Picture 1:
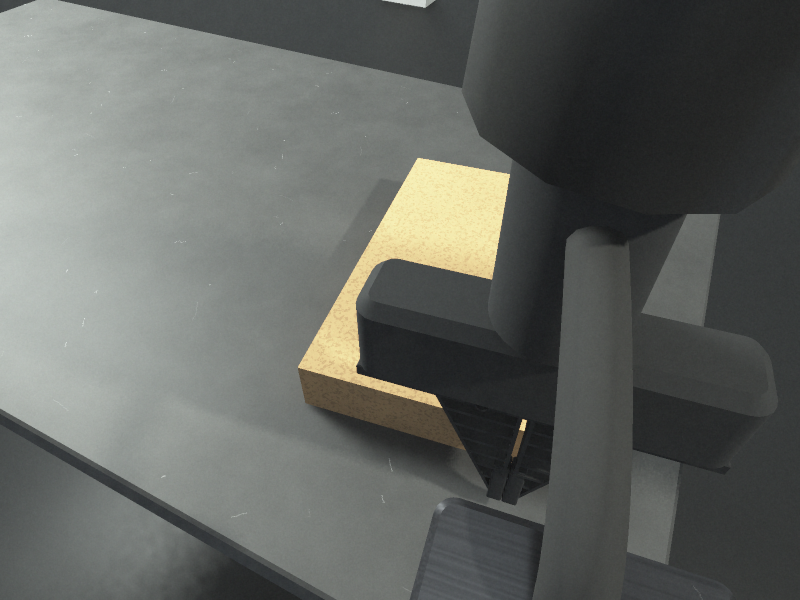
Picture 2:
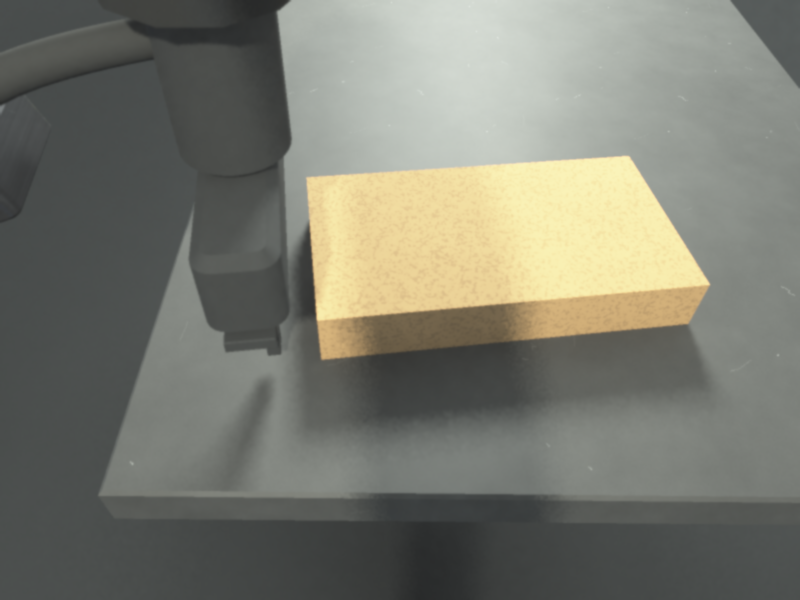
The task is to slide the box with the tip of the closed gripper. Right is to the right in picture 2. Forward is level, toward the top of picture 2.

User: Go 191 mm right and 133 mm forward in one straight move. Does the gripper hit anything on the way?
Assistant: Yes
